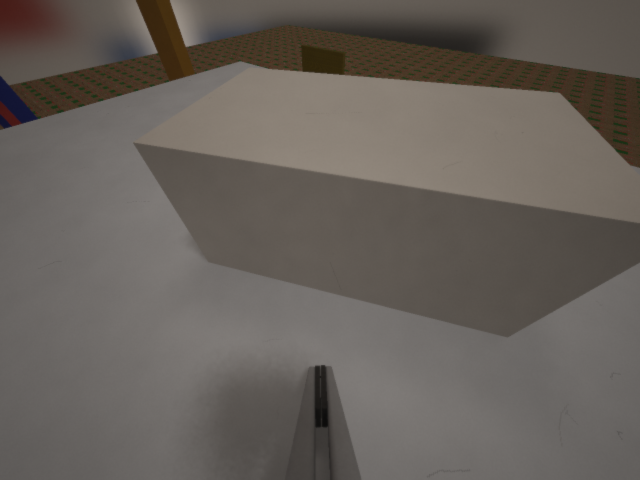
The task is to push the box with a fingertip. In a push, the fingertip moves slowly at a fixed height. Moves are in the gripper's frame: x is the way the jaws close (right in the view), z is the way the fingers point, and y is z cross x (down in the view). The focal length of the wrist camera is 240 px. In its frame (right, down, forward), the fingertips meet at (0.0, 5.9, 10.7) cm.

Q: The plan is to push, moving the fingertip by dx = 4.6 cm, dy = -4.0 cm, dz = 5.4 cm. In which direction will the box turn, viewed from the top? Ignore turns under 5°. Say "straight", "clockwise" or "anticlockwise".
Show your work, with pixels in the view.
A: The push goes from (320, 373) to (390, 250).
In the view, it goes mostly up.
The center of mass is at (363, 187). Projected to the push's height, it's at (357, 225).
The push's line passes right of the center of mass.
Pushing up, right of the center of mass, turns it counterclockwise.
Answer: anticlockwise
